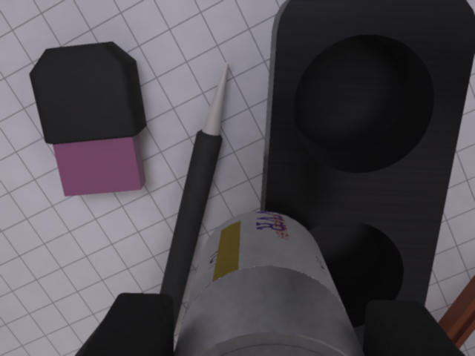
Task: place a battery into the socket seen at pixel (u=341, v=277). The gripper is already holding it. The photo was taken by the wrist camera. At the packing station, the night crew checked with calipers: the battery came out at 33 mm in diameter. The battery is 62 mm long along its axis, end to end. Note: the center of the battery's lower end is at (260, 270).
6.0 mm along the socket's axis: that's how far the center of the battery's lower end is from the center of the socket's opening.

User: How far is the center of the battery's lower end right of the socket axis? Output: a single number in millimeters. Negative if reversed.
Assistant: -21

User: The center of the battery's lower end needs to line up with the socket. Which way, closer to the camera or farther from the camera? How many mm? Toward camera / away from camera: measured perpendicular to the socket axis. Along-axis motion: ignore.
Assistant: farther, 10 mm

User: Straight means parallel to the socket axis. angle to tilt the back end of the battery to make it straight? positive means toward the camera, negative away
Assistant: -7°

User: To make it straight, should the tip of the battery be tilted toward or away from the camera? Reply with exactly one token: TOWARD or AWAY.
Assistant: TOWARD

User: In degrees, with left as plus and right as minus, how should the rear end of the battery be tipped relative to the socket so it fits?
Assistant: +2°

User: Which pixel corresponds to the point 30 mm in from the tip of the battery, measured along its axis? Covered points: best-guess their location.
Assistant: (264, 327)

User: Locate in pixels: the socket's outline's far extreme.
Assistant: (350, 328)

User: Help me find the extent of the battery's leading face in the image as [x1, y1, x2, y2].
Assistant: [199, 210, 322, 326]

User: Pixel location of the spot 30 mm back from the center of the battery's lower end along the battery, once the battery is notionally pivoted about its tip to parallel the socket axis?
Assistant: (264, 343)

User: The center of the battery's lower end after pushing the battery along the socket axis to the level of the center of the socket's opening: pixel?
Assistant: (260, 259)

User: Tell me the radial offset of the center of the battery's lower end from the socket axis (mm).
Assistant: 23 mm
